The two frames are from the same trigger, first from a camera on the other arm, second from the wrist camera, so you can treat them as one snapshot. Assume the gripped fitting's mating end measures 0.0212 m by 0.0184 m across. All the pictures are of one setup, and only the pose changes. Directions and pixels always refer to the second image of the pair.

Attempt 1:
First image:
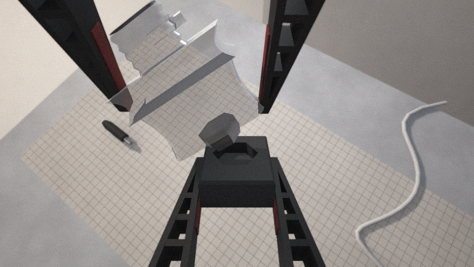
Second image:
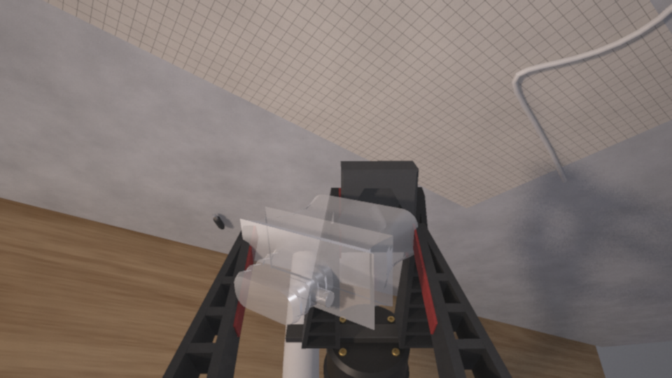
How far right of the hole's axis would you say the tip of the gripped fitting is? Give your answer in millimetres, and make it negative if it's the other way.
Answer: -4.5
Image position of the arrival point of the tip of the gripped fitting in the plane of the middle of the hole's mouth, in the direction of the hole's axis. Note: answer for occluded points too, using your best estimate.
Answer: [367, 210]

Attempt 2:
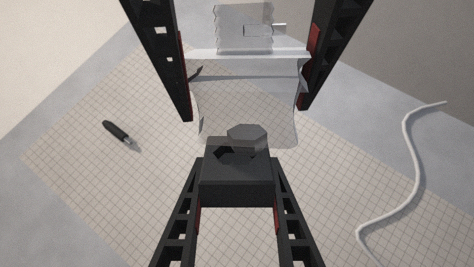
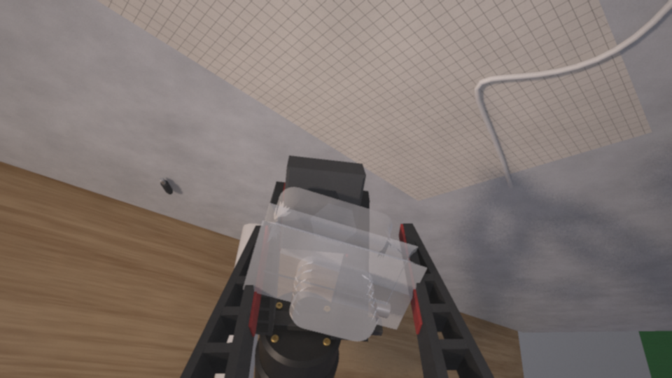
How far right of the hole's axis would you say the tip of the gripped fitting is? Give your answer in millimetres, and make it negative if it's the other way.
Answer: 6.2
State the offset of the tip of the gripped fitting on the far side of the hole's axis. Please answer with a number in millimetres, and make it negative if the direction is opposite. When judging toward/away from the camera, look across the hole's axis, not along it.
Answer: 1.4
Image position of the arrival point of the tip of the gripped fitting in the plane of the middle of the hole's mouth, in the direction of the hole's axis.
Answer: [333, 212]
